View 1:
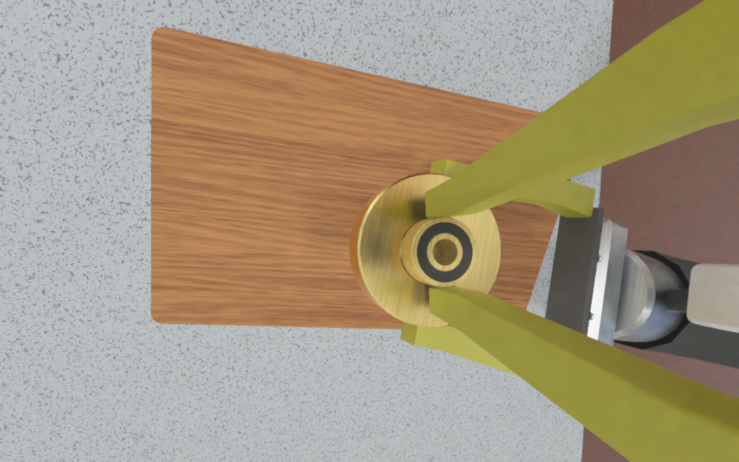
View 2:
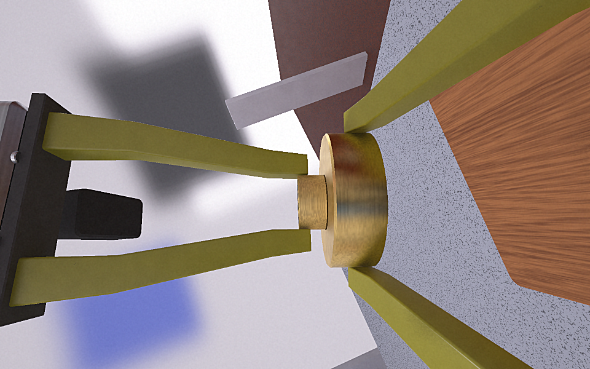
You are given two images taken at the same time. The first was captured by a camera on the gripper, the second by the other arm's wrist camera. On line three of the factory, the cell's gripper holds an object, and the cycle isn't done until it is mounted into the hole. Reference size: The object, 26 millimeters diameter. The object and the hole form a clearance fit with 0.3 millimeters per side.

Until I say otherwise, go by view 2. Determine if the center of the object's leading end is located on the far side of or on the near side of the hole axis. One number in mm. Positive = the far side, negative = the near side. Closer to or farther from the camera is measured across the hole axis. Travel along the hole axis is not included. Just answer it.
0.0
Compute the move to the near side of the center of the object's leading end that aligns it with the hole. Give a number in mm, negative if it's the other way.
0.0
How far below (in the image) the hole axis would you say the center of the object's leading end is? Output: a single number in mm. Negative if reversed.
-0.1
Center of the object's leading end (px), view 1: (431, 251)
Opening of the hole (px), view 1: (431, 251)
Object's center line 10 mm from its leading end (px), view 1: (442, 252)
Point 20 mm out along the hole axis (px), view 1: (454, 252)
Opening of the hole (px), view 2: (324, 202)
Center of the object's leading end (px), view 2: (323, 201)
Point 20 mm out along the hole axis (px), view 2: (282, 203)
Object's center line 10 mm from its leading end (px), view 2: (302, 202)
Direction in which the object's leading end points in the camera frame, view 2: [1.00, -0.03, 0.01]
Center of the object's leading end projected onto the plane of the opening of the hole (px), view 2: (324, 201)
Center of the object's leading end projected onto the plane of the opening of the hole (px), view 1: (431, 251)
